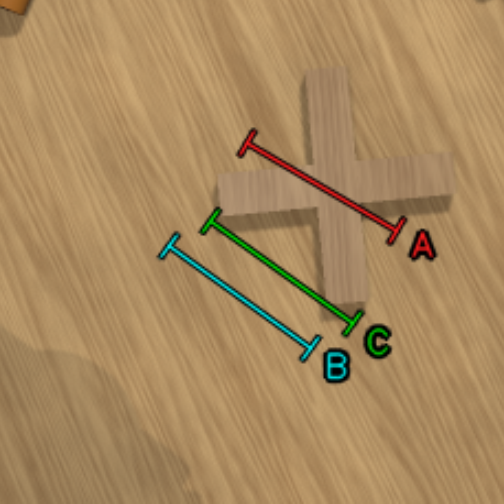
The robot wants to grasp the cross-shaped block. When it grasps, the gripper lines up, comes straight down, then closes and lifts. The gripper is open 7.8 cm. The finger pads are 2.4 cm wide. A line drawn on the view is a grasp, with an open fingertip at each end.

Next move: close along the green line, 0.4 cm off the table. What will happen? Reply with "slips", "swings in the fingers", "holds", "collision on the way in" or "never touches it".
collision on the way in
